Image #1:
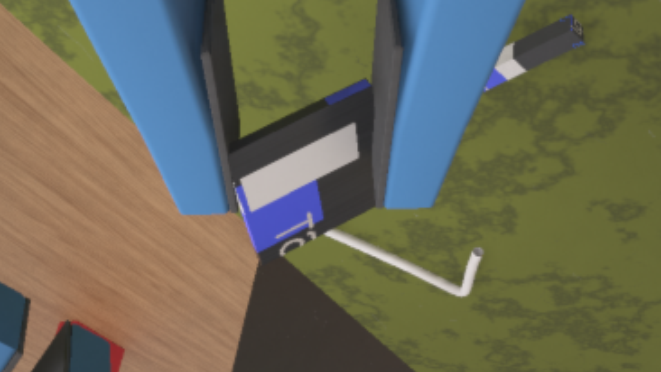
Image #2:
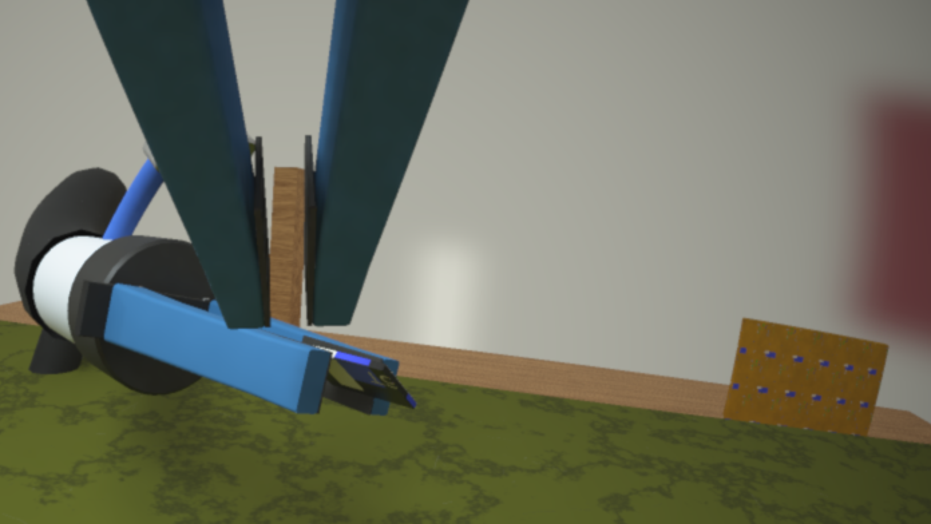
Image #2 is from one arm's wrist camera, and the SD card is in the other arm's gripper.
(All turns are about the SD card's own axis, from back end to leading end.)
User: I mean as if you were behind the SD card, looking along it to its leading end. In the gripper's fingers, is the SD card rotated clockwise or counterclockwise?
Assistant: Counterclockwise
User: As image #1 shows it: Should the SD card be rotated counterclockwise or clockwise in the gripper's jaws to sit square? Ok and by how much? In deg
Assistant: Clockwise, 27°
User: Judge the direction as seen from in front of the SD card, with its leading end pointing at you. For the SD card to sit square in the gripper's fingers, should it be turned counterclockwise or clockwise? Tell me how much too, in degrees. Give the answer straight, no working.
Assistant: Counterclockwise, 27°
